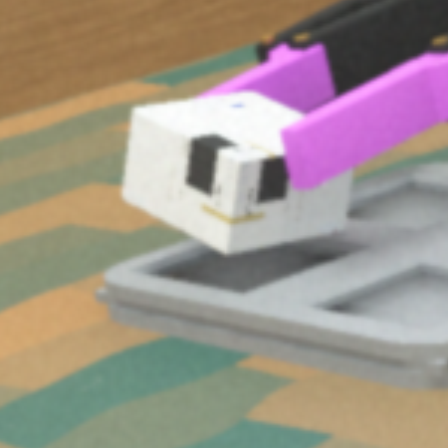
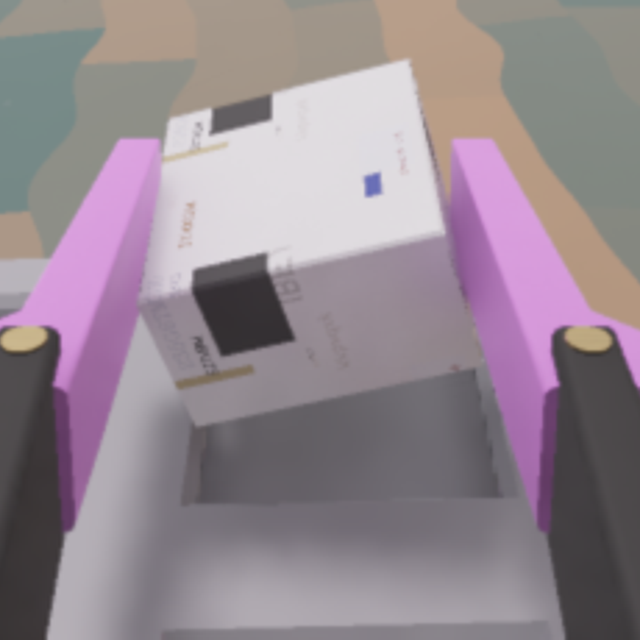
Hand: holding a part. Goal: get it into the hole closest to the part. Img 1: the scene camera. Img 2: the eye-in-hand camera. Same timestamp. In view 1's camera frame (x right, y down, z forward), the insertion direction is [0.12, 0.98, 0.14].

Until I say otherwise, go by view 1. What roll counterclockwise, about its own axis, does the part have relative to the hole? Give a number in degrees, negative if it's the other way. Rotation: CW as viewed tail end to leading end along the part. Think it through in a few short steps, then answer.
Across its leading end, its midline runs from [174, 226] to [289, 204]
Matched to the hole, that would run from [174, 226] to [289, 204]
So it's rolled about 0°
So: 0
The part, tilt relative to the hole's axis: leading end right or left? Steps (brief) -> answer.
Leading end at [232, 215]
20 mm back along its center line: [242, 148]
If it were straight, that would be at [224, 145]
The difference has a component of 17.4 px right
At about 3.61 px/mm, that's 17.4 / 3.61 = 4.8 mm
Its tail end leans asin(4.8 / 20) = 14° that way, so its leading end points left
So: Left
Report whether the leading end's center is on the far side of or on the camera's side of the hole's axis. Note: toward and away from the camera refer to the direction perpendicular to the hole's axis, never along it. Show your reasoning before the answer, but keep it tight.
View 1: leading end at [232, 215], hole at [249, 258]
View 2: leading end at [332, 289], hole at [343, 378]
Let g be the gap along the axis, d the offset away from view 1's camera, and s the offset to the right in view 1
s ≈ -3.1 mm
In view 1 it looks 12.4 mm out along the axis: 0.97 g + 0.26 d = 12.4
In view 2 it looks -1.5 mm across the axis (right is positive): 0.77 d - 0.64 s = -1.5
Solving: g = 14.0 mm, d = -4.5 mm
So: Camera's side
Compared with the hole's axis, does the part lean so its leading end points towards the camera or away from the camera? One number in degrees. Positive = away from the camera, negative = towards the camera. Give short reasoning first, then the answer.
If it were straight, the part would be seen about 76° from end-on
It's seen about 70° from end-on
Its tail end leans 76 - 70 = 6° towards the camera, so its leading end points away from the camera
So: 6
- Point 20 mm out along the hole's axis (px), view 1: [241, 189]
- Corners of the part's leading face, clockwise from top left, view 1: [124, 199], [238, 179], [341, 231], [226, 254]
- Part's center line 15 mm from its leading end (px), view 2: [308, 223]
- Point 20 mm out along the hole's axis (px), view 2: [340, 280]
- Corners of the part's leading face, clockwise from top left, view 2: [218, 231], [440, 178], [479, 366], [200, 425]
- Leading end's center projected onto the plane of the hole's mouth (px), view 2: [334, 356]
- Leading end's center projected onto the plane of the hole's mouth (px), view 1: [238, 264]
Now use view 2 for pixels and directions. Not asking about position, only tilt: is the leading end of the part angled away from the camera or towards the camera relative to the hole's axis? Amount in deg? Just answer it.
7 degrees away
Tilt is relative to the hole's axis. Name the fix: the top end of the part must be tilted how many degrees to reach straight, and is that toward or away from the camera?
7 degrees away from the camera
